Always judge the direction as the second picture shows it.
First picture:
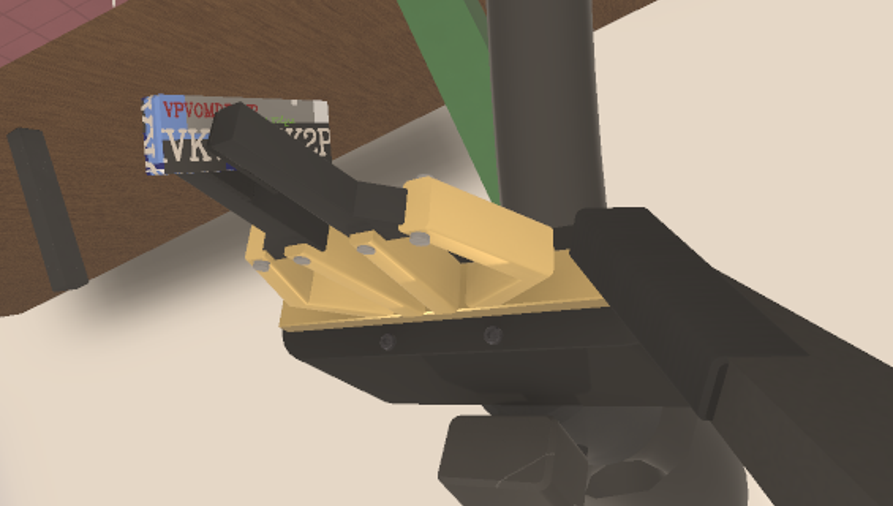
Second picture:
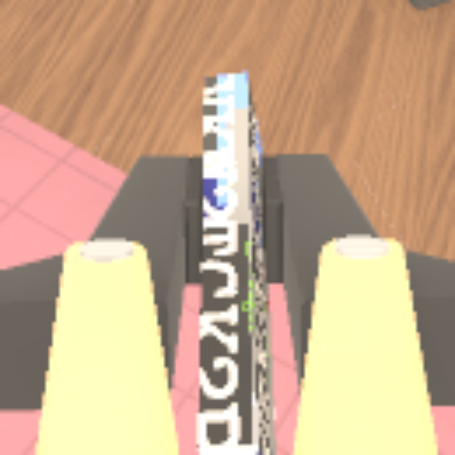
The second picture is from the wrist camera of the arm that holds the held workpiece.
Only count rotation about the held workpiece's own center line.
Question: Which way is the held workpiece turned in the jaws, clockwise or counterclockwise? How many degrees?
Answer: Counterclockwise, 9°

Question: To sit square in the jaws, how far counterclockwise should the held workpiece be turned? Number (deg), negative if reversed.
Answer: -9

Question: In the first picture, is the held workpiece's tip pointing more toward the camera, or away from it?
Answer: Toward
